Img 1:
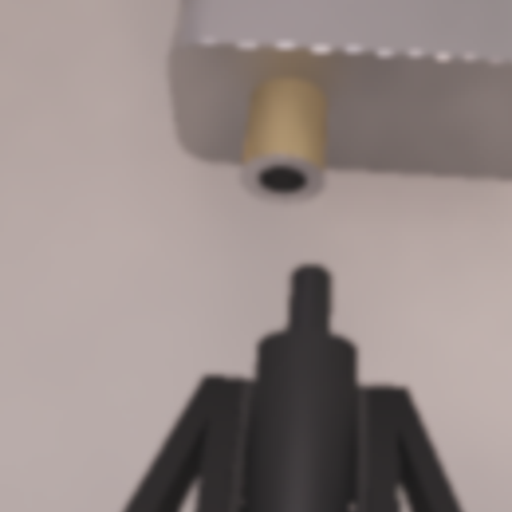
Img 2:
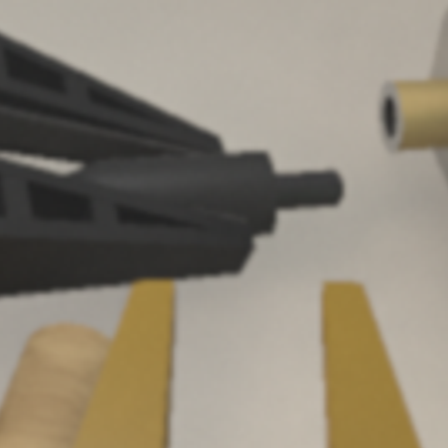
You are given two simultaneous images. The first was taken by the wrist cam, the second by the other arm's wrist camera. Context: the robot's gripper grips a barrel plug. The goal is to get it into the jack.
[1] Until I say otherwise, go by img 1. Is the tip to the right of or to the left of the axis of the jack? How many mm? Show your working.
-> Tip at [312, 270], jack at [282, 179]
Gap along the axis ≈ 7.3 mm
Pushed straight in, it lands at [314, 221]
Its miss has a component of 35.4 px to the right
Scale that way ≈ 7.92 px/mm
Offset = 35.4 / 7.92 = 4.5 mm
Answer: Right, 4.5 mm

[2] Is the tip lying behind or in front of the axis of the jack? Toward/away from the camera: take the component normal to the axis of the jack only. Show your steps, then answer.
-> Img 1: tip at [312, 270], jack at [282, 179]
Img 2: tip at [340, 187], jack at [390, 116]
Let g be the gap along the axis, d the offset away from img 1's camera, and s the offset to the right in img 1
s ≈ 4.5 mm
In img 1 it looks 11.1 mm out along the axis: 0.83 g + 0.56 d - 0.01 s = 11.1
In img 2 it looks 9.8 mm across the axis (down is positive): 0.76 d + 0.65 s = 9.8
Solving: g = 7.3 mm, d = 9.0 mm
Answer: Behind
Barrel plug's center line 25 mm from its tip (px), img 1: [300, 460]
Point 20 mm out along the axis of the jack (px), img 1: [270, 328]
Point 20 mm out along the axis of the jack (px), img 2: [255, 124]
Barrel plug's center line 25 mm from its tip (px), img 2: [171, 199]
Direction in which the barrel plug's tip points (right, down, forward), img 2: [0.96, -0.07, 0.25]
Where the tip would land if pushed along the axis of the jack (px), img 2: [388, 184]
